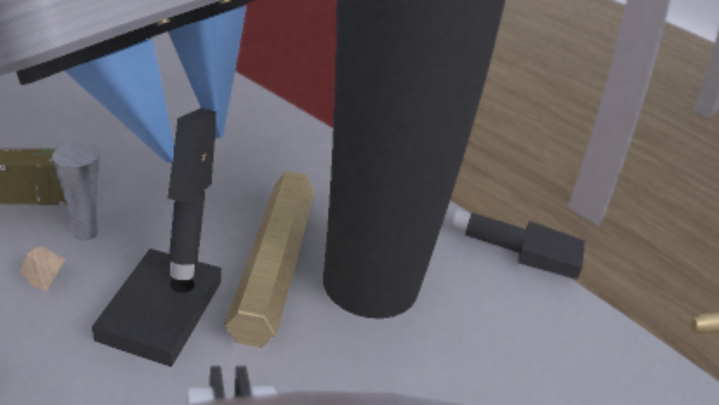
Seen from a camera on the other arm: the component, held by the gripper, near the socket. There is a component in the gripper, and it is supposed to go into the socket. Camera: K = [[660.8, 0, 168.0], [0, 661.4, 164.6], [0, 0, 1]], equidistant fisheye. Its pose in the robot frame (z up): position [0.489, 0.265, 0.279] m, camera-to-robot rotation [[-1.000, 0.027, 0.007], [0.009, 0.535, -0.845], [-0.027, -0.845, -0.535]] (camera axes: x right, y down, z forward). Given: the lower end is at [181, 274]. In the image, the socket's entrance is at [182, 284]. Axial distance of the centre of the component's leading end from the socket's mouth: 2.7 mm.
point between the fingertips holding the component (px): [196, 149]
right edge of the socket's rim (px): [194, 284]
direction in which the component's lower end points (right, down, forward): [-0.09, 0.95, 0.30]
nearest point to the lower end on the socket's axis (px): [182, 279]
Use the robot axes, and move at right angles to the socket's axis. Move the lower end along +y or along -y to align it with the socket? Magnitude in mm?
+y, 3.2 mm
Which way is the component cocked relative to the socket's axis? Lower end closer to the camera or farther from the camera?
closer
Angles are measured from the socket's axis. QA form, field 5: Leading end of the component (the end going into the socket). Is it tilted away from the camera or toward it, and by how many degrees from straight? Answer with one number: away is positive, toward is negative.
-15.1°
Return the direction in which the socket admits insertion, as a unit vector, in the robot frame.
[0.00, 0.00, -1.00]
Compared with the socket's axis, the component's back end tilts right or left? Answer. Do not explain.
right
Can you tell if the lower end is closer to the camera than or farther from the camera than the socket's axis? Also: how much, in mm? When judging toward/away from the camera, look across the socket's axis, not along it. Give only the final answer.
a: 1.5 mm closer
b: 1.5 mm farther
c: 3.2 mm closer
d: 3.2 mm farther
d
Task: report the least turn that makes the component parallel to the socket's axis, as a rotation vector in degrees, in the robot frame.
[-15, 7, 0]
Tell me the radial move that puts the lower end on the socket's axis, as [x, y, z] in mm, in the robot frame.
[-0.3, 3.2, 0.0]
